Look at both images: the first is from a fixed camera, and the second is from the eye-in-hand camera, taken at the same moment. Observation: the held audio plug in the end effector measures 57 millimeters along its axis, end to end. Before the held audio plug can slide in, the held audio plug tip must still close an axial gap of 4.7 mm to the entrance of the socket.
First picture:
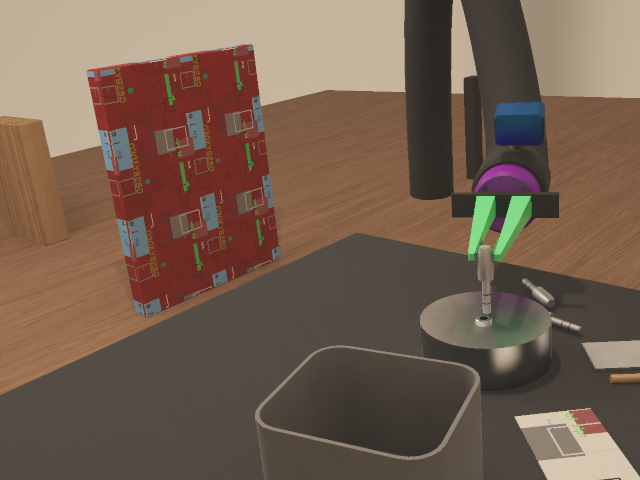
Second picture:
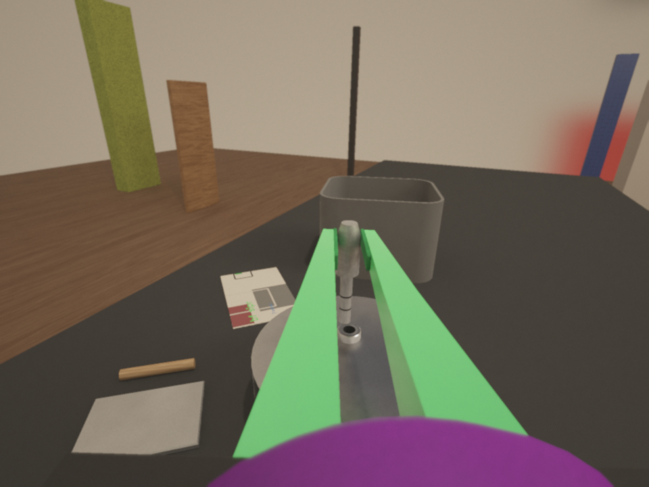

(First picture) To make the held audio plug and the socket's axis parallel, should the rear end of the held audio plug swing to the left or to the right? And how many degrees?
0.5° right
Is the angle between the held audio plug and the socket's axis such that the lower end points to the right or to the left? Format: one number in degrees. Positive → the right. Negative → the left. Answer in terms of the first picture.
0.5
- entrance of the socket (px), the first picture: (483, 318)
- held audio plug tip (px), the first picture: (487, 313)
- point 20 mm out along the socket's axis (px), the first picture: (482, 295)
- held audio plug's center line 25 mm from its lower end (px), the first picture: (486, 284)
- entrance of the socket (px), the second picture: (349, 329)
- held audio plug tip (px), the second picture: (344, 322)
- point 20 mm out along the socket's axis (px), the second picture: (350, 298)
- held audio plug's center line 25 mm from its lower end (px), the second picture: (346, 281)
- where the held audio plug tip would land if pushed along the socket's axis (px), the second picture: (344, 329)
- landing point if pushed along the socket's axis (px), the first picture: (487, 318)
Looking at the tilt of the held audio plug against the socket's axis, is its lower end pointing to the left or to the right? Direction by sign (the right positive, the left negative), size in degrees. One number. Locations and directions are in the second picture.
-0.3
